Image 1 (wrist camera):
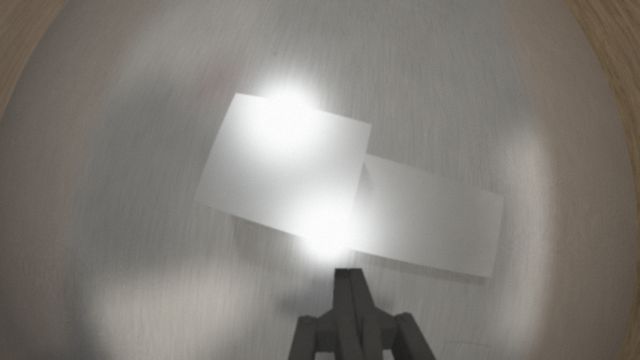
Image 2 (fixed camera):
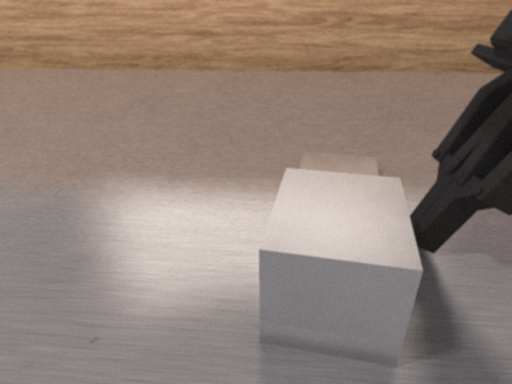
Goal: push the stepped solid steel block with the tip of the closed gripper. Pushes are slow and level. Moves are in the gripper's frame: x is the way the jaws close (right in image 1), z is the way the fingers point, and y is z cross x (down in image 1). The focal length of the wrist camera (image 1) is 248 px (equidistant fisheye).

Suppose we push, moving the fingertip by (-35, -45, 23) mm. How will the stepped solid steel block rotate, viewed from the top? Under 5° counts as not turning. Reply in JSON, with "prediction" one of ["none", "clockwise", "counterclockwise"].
{"prediction": "clockwise"}
